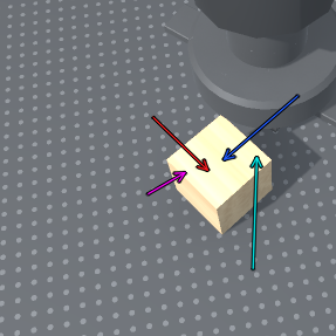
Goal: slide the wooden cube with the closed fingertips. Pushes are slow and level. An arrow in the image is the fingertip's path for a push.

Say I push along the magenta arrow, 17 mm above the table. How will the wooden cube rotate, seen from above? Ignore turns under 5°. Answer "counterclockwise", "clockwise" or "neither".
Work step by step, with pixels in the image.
The push goes from [147, 194] to [184, 172].
In the image, it goes mostly right.
The center of mass is at [221, 175].
The push's line passes above the center of mass.
Pushing right, above the center of mass, turns it clockwise.
Answer: clockwise
